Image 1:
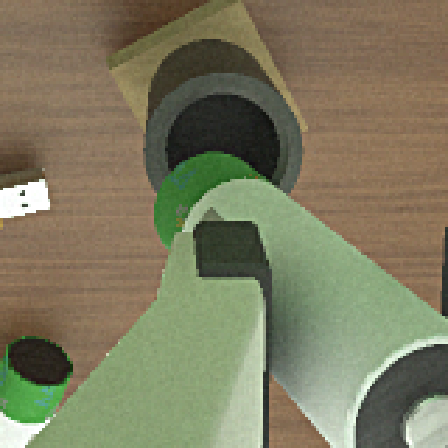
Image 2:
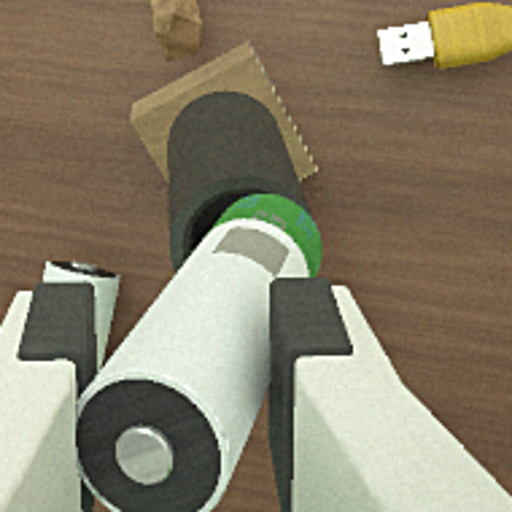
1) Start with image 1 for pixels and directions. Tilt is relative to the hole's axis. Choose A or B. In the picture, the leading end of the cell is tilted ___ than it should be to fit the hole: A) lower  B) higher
B
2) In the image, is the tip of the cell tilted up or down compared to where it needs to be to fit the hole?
up
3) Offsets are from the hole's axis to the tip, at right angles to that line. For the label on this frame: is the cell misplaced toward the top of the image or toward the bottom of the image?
Bottom
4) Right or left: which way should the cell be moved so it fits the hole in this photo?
right
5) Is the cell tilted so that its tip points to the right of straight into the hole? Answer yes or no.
no
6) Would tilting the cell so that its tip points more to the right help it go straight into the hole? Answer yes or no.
yes
